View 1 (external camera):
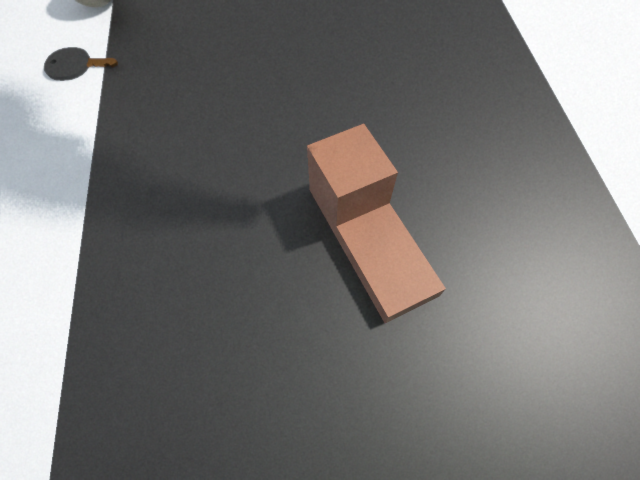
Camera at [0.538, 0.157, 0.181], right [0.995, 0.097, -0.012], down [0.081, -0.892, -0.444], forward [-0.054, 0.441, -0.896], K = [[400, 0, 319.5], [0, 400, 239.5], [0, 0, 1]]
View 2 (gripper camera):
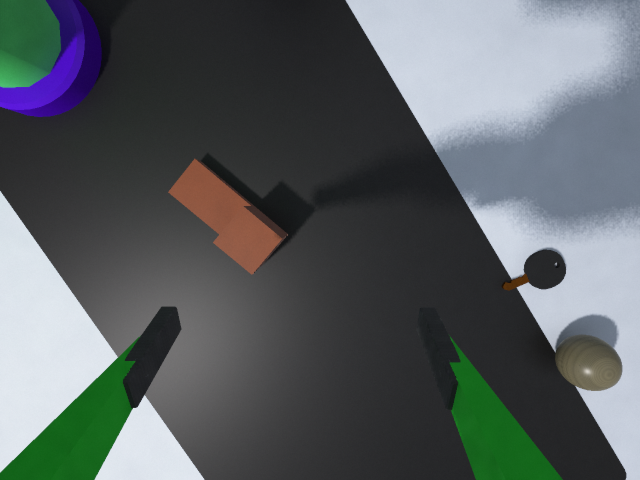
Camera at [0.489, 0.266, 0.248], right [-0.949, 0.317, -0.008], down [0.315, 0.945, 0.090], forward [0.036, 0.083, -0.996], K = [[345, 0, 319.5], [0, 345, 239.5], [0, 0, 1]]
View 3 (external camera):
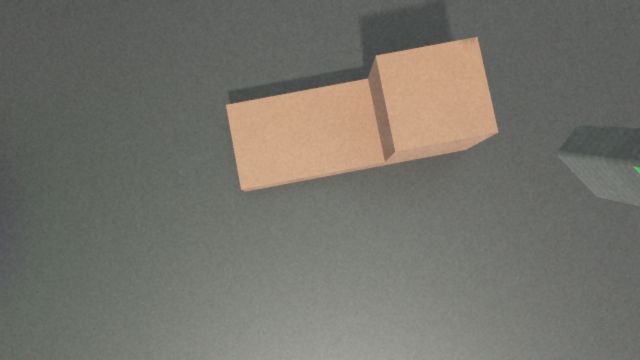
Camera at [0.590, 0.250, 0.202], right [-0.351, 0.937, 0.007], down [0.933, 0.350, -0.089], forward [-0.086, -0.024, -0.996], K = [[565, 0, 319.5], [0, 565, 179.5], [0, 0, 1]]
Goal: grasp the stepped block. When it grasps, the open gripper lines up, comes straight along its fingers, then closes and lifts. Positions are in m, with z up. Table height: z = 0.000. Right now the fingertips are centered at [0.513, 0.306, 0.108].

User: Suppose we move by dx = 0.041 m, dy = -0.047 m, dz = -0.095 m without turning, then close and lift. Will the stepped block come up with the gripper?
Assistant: Yes

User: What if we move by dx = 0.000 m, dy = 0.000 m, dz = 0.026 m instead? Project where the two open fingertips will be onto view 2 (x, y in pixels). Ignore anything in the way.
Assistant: [147, 342] and [439, 343]

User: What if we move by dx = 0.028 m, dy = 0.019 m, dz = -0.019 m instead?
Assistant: [154, 359] and [361, 360]

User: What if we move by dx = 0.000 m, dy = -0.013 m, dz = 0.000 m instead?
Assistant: [169, 289] and [408, 290]

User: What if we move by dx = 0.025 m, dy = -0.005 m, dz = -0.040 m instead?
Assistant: [164, 299] and [349, 300]
